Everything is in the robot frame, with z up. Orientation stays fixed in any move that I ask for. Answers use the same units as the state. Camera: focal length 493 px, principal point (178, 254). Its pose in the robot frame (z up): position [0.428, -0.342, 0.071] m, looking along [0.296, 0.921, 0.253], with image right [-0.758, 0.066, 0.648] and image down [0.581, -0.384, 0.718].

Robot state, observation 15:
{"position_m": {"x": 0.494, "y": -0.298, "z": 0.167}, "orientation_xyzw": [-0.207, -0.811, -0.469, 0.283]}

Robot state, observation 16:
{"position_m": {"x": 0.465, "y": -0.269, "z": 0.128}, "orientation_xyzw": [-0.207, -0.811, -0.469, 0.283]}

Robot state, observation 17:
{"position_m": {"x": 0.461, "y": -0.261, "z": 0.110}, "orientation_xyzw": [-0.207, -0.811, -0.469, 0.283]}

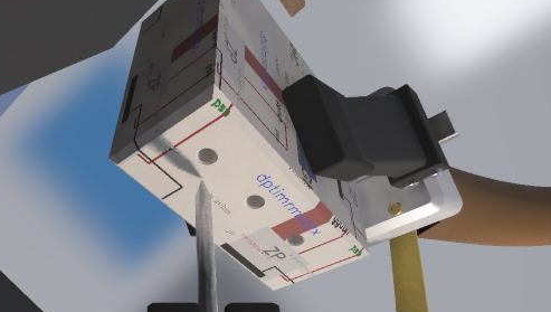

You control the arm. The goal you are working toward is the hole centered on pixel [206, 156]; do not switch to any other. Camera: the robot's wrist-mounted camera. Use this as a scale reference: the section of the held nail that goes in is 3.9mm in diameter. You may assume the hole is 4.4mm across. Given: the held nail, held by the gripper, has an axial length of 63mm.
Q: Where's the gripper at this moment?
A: {"x": 0.461, "y": -0.261, "z": 0.110}
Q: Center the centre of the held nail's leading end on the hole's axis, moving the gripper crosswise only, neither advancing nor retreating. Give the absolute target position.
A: {"x": 0.456, "y": -0.265, "z": 0.106}
